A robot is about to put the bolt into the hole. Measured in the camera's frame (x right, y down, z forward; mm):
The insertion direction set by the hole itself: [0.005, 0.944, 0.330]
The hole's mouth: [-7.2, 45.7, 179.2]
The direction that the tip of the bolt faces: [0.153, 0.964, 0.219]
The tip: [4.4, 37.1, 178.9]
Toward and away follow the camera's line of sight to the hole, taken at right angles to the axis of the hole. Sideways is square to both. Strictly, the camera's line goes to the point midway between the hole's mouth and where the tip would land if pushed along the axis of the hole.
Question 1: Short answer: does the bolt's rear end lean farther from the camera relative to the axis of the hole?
yes
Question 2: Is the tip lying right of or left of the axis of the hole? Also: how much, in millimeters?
right, 12 mm
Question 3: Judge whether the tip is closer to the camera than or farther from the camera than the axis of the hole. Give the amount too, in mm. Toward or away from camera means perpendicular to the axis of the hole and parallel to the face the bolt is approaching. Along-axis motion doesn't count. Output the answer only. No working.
farther, 2 mm
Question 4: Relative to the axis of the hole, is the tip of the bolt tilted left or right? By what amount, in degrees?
right, 8°
